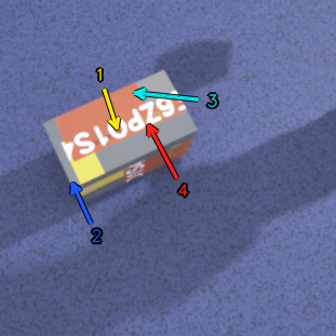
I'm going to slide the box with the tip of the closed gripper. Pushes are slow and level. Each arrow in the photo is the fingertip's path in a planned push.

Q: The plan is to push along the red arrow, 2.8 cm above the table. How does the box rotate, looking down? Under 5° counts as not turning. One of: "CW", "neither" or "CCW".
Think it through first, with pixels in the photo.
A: The push goes from (176, 177) to (148, 125).
In the photo, it goes mostly up.
The center of mass is at (120, 139).
The push's line passes right of the center of mass.
Pushing up, right of the center of mass, turns it counterclockwise.
Answer: CCW
